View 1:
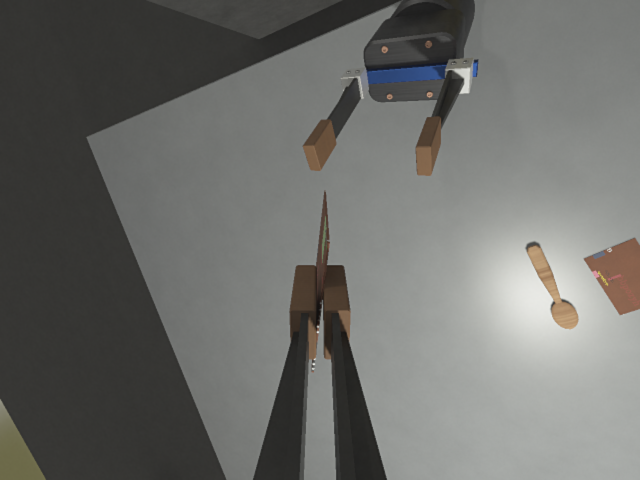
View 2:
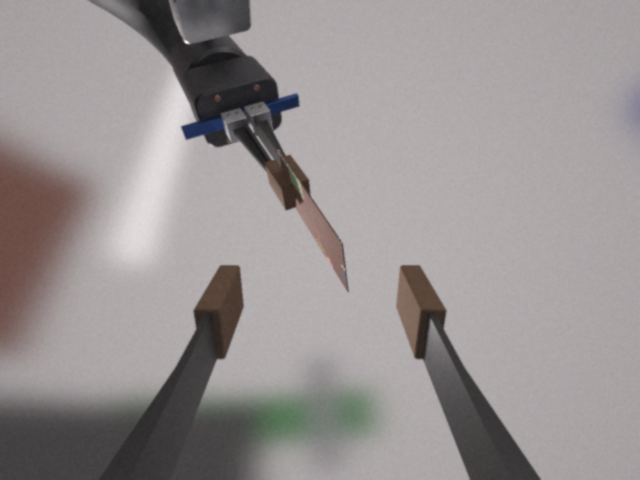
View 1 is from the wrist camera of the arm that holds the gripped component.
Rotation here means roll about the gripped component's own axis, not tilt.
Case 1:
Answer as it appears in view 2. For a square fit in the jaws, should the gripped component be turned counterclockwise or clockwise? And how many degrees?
clockwise, 6°
